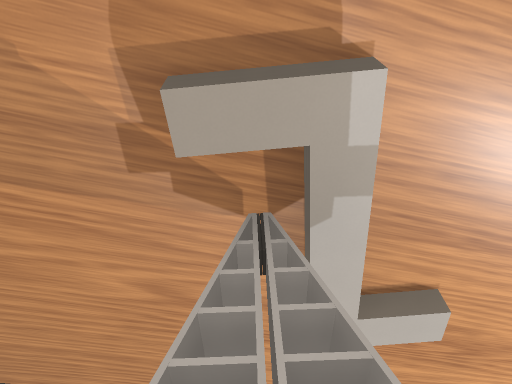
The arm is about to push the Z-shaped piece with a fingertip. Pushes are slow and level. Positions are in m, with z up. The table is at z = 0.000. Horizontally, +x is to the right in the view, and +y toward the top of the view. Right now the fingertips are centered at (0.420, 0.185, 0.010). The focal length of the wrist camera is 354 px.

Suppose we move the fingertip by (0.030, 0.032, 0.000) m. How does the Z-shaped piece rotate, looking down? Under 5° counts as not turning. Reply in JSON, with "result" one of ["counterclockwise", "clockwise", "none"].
{"result": "clockwise"}

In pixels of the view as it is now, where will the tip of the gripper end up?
(345, 152)

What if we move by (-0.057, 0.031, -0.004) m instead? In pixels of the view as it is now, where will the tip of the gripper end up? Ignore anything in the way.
(102, 154)
